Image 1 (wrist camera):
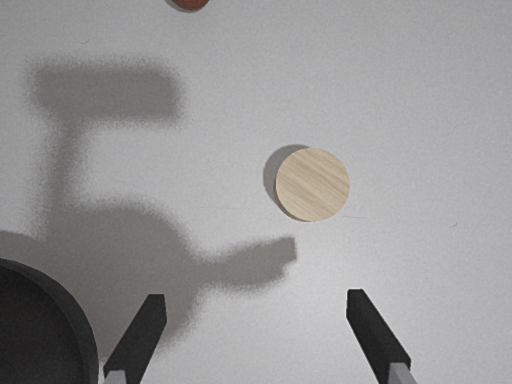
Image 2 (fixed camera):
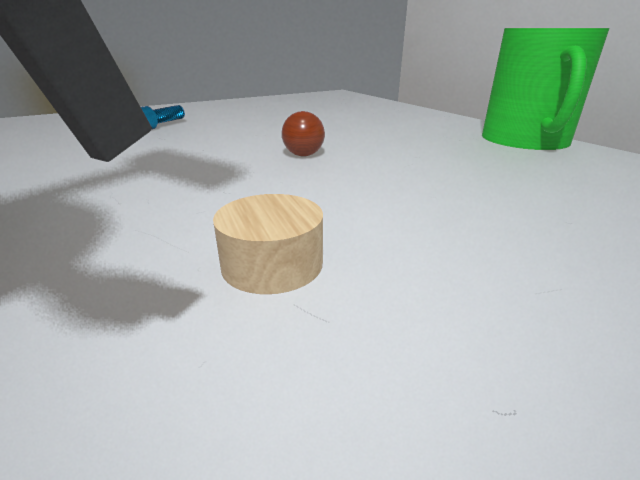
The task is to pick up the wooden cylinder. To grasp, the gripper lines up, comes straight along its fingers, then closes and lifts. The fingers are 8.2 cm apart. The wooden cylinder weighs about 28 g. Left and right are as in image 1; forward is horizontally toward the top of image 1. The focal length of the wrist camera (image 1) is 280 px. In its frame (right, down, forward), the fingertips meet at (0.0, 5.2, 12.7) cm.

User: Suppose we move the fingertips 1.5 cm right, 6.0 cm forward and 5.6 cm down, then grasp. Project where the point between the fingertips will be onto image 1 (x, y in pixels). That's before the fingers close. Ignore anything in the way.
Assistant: (278, 190)

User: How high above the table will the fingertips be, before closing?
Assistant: 1.6 cm

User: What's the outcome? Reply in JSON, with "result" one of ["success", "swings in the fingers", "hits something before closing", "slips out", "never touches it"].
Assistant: {"result": "hits something before closing"}
